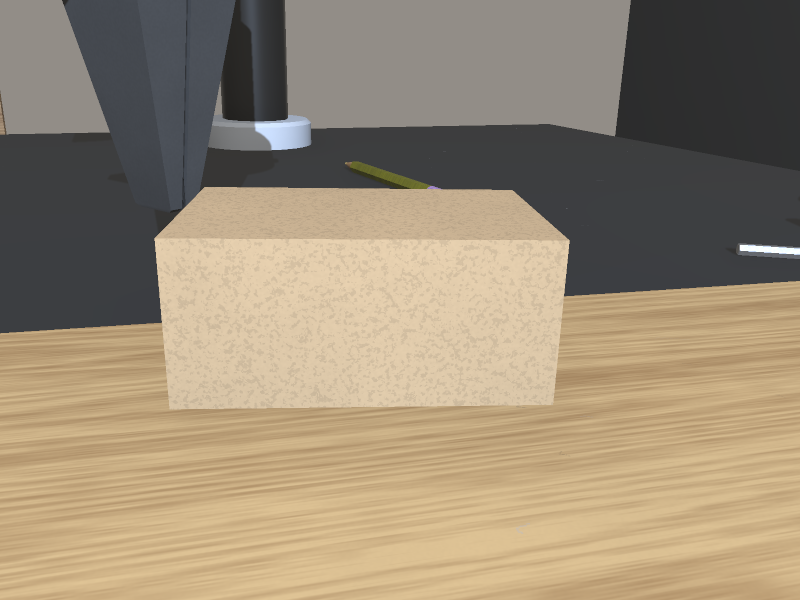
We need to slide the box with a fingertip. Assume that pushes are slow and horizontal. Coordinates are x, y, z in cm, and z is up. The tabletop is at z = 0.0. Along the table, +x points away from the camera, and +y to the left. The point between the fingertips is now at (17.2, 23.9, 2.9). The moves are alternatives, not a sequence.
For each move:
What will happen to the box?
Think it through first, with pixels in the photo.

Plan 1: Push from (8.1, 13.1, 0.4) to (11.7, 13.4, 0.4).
Center of mass: (362, 285)
Path: (560, 428) to (521, 358)
Looking along the push, its line passes 4.1 cm right of the center of mass.
Pushing on the right turns it counterclockwise.
Answer: It slides, and turns counterclockwise by about 30° (seen from above).

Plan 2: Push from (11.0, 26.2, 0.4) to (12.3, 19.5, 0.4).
Center of mass: (362, 285)
Path: (9, 359) to (287, 344)
Looking along the push, its line passes 0.1 cm left of the center of mass.
That leaves almost no lever to turn it.
Answer: It slides along with almost no turn.

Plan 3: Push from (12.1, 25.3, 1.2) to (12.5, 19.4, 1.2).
Center of mass: (362, 285)
Path: (60, 314) to (289, 313)
The line of the push goes through the center of mass.
That leaves almost no lever to turn it.
Answer: It slides along with almost no turn.

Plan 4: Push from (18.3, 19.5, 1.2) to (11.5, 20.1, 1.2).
Center of mass: (362, 285)
Path: (313, 255) to (259, 328)
Looking along the push, its line passes 2.4 cm right of the center of mass.
Pushing on the right turns it counterclockwise.
Answer: It slides, and turns counterclockwise by about 45° (seen from above).

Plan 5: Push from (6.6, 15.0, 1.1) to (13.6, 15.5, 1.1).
Center of mass: (362, 285)
Path: (480, 433) to (436, 307)
Looking along the push, its line passes 2.1 cm right of the center of mass.
Pushing on the right turns it counterclockwise.
Answer: It slides, and turns counterclockwise by about 45° (seen from above).
